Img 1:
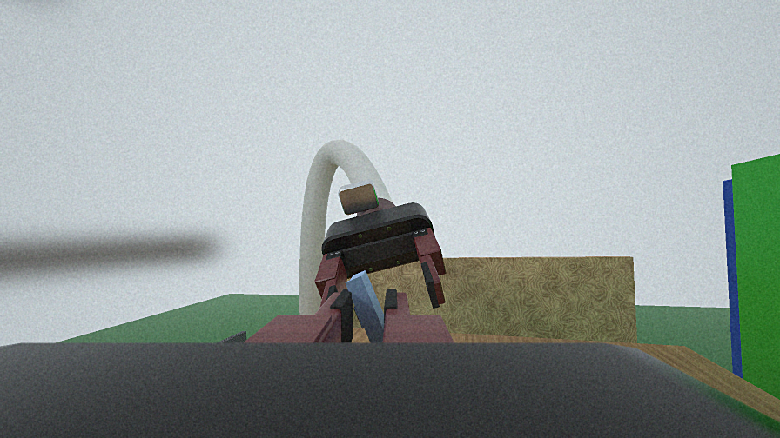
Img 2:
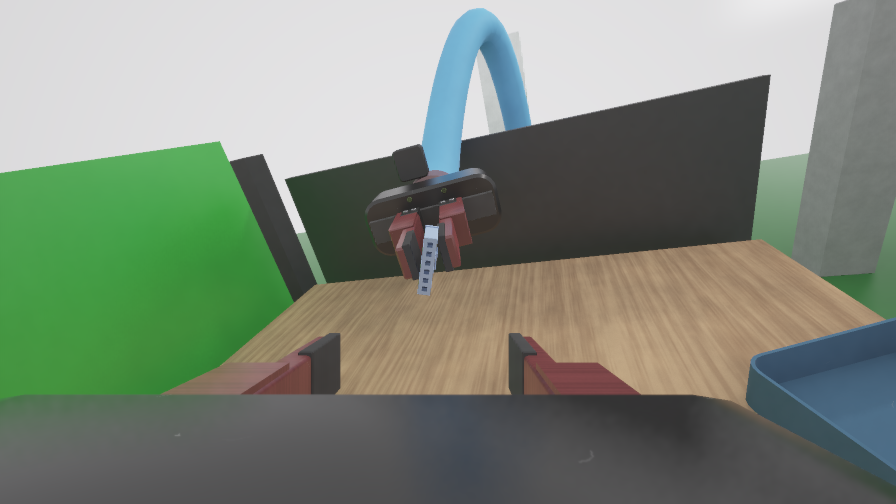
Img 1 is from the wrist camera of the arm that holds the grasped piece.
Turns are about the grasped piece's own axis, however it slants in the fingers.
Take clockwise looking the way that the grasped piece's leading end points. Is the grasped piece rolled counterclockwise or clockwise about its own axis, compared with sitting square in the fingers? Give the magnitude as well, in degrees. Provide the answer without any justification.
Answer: 23° counterclockwise
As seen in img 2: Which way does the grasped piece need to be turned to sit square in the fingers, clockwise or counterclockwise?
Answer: counterclockwise
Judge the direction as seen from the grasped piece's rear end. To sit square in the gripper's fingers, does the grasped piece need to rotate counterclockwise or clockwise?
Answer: clockwise
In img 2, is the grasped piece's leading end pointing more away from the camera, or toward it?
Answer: toward
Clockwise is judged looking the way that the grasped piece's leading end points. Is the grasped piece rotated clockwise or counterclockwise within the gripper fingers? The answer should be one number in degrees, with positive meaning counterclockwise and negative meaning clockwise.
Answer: 23
